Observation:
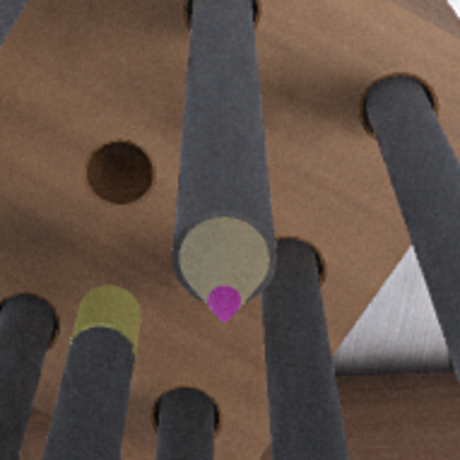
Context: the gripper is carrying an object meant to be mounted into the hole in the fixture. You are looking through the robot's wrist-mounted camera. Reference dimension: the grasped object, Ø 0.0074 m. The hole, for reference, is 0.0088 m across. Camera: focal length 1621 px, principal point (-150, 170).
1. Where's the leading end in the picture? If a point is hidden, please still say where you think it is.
(110, 310)
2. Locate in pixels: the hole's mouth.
(119, 174)
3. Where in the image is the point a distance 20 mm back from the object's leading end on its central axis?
(95, 384)
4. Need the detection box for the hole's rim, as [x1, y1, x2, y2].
[86, 142, 152, 205]
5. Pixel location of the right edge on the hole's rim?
(152, 180)
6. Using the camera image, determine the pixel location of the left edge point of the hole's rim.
(86, 168)
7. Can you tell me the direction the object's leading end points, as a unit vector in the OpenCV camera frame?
[0.22, -0.32, 0.92]
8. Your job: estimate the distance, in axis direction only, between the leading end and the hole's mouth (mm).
25.5
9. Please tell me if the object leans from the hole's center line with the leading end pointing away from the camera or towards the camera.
towards
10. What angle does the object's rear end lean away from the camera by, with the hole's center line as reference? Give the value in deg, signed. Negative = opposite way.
2
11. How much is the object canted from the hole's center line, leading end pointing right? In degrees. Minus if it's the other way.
0
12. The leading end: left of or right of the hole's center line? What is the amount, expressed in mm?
2.0 mm right
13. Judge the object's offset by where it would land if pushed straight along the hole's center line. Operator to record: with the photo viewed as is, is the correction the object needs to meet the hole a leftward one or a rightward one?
Leftward
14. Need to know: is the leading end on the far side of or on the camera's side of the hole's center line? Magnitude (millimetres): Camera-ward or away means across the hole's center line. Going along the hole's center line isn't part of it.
9.3 mm to the far side
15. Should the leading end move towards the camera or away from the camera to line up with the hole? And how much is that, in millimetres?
9.3 mm towards
